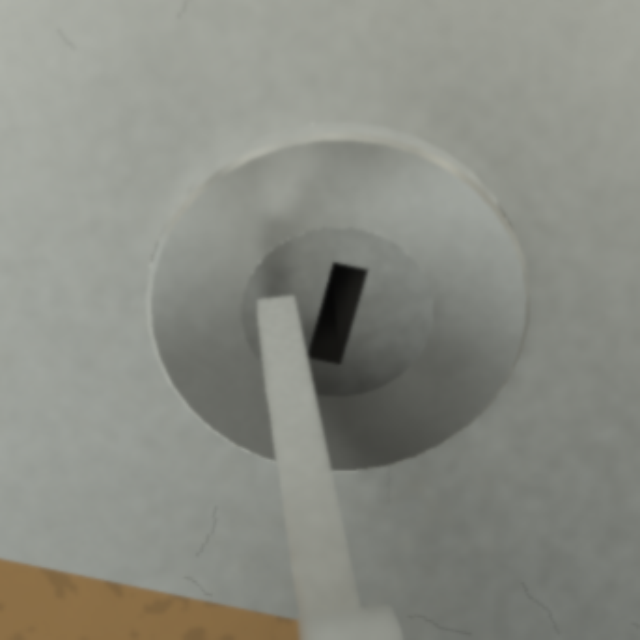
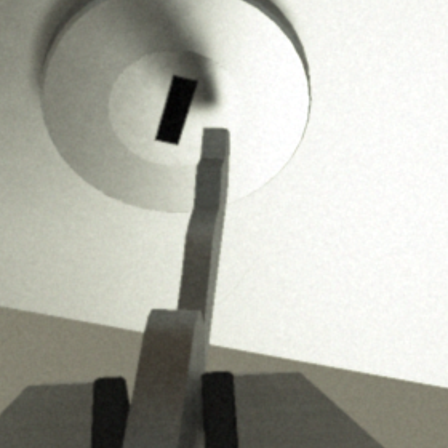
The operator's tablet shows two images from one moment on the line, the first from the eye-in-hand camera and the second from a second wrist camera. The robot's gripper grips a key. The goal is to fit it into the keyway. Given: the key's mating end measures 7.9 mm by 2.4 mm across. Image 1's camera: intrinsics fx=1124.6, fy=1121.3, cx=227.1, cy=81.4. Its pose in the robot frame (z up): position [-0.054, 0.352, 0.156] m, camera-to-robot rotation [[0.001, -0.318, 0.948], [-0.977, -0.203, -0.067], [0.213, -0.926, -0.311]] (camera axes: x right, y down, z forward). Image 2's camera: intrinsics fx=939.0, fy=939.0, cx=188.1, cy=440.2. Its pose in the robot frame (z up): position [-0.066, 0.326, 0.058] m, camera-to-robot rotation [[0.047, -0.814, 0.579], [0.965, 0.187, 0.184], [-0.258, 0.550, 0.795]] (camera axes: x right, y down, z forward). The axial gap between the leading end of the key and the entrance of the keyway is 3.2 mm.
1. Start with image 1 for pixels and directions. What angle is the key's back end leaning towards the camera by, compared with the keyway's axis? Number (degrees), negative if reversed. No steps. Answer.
-3

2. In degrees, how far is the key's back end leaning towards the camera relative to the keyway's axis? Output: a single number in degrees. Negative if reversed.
-3

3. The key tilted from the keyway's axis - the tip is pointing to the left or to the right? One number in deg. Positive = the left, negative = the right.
5

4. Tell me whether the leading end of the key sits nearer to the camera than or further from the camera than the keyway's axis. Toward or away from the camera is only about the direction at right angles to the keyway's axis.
nearer

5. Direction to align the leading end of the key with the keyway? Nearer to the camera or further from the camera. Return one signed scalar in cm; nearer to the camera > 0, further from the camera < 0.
-0.13

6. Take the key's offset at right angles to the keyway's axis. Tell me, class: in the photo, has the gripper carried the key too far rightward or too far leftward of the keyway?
It has carried it too far leftward.

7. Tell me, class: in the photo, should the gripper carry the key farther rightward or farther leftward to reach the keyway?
It should carry it farther rightward.

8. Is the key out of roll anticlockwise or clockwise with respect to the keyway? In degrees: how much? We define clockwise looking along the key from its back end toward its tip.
18° anticlockwise

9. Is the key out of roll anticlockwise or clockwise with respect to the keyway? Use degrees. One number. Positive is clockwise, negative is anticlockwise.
-18
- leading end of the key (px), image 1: (275, 323)
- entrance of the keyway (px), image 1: (336, 313)
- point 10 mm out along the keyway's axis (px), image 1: (345, 392)
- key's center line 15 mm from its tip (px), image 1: (301, 468)
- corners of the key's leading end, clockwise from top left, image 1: (257, 310), (291, 306), (294, 335), (260, 339)
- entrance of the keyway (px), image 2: (175, 111)
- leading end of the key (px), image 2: (218, 141)
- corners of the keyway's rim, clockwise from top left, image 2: (173, 74), (198, 80), (178, 145), (154, 140)
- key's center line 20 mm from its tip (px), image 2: (199, 273)
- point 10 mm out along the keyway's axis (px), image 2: (174, 175)
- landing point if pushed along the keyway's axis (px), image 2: (218, 121)
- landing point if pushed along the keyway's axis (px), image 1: (275, 300)
